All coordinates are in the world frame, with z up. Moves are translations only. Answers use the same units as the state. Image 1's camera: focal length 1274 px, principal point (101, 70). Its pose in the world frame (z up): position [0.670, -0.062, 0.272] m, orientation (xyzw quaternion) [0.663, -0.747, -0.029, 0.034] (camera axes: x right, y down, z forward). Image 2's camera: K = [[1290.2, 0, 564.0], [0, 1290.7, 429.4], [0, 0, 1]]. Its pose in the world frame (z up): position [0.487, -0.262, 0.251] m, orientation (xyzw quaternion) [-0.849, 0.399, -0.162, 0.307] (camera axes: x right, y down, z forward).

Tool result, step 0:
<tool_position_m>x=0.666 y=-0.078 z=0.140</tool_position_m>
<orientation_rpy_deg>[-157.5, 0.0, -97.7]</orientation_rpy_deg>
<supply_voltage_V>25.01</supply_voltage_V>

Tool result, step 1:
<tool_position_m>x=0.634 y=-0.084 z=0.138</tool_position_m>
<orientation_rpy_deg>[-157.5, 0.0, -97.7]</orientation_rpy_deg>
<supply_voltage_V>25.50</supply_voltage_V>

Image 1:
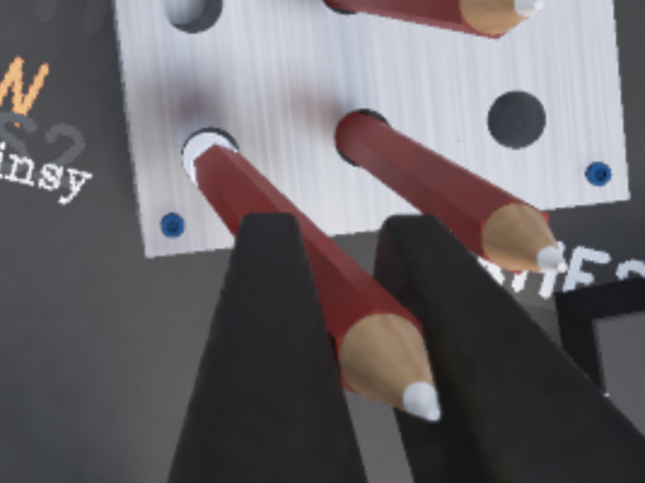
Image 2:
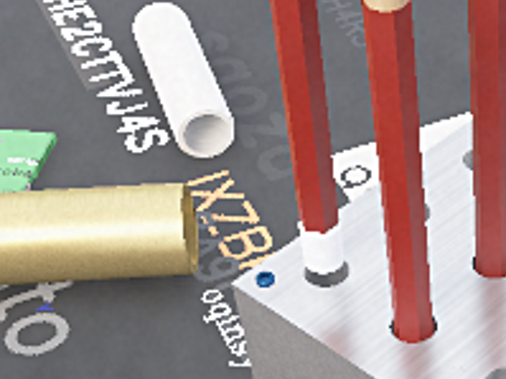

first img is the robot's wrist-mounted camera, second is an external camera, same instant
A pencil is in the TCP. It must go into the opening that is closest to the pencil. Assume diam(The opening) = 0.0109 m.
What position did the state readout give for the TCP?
x=0.634 y=-0.084 z=0.138
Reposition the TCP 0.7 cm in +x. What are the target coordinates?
x=0.641 y=-0.084 z=0.138
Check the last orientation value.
[-157.5, 0.0, -97.7]
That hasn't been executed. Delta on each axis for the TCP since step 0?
x=-0.032 y=-0.006 z=-0.002
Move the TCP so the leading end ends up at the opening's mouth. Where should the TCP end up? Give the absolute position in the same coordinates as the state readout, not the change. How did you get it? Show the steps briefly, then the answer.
Now at x=0.634 y=-0.084 z=0.138
Move by x=0.000 y=-0.001 z=-0.002
x: 0.634 + 0.000 = 0.634
y: -0.084 - 0.001 = -0.085
z: 0.138 - 0.002 = 0.136
So: x=0.634 y=-0.085 z=0.136
